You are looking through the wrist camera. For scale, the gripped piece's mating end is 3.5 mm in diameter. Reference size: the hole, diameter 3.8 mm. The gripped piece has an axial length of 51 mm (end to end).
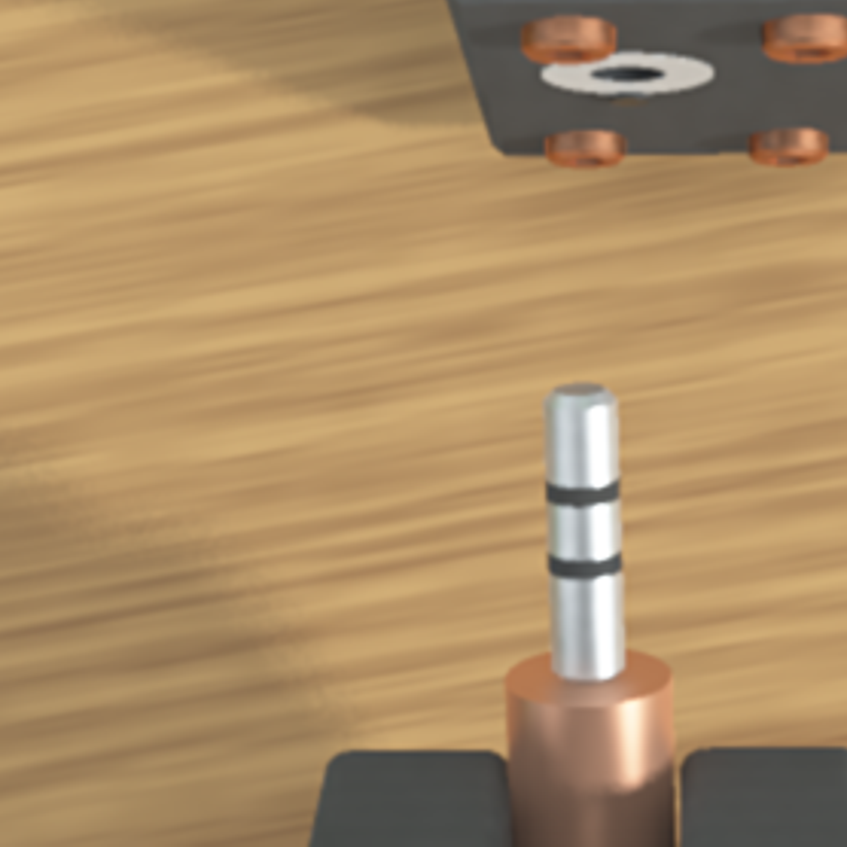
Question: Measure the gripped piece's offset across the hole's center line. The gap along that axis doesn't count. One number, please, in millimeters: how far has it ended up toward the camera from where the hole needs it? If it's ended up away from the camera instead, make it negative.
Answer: +2.3 mm
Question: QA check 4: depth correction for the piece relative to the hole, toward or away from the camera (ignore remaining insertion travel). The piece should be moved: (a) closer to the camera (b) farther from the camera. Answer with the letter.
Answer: b
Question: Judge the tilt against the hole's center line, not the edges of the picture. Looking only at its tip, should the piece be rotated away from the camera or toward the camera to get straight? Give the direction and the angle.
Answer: Away from the camera, 22°
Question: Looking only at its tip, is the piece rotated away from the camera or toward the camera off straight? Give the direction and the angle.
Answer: Toward the camera, 22°
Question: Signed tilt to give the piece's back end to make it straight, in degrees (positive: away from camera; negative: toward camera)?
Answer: -22°
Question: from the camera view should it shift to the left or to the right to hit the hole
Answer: to the right
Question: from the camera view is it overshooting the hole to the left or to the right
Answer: to the left
